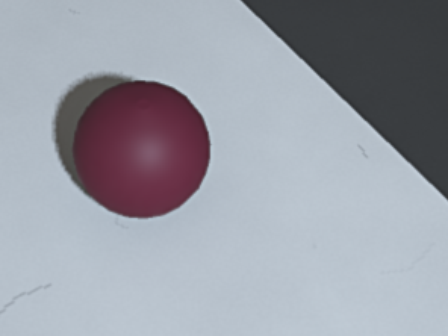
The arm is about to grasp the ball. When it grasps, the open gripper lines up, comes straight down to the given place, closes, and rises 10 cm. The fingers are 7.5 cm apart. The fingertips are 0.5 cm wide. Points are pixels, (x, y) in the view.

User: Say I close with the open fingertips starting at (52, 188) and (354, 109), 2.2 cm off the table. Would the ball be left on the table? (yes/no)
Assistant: yes
